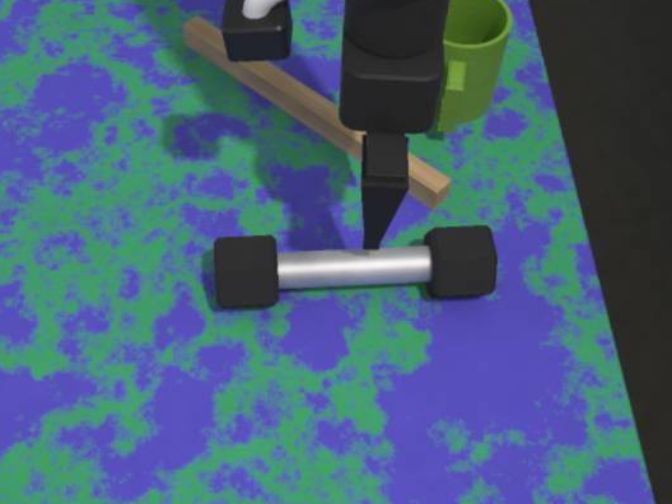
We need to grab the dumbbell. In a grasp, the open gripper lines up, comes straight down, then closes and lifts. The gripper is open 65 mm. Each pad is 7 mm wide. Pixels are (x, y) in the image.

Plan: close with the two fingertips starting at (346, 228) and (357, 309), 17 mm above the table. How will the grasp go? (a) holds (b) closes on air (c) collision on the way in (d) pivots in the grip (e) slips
a
